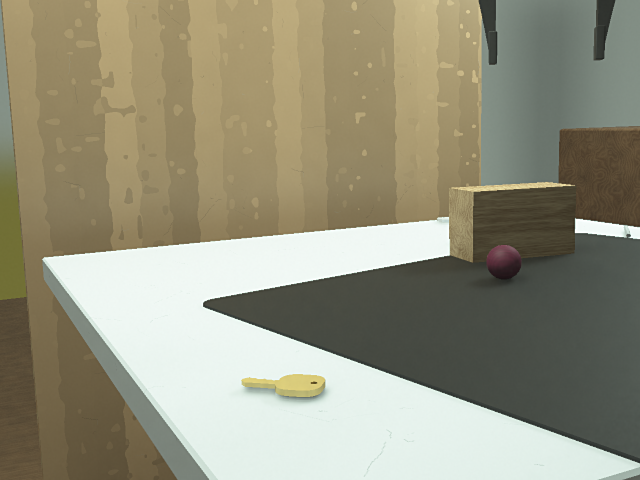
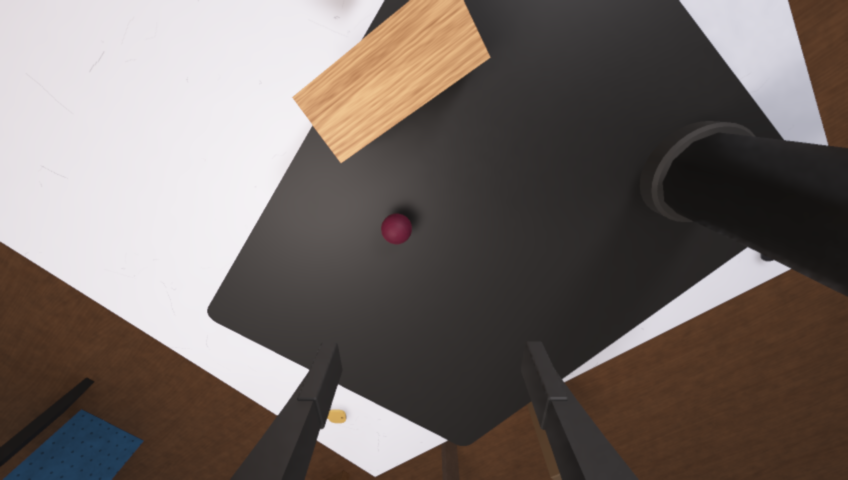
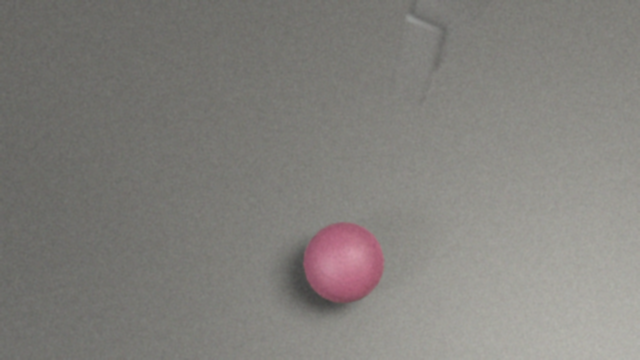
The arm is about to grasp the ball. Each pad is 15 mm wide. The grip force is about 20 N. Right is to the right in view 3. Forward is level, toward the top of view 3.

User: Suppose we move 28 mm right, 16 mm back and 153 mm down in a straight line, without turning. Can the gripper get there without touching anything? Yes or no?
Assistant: Yes
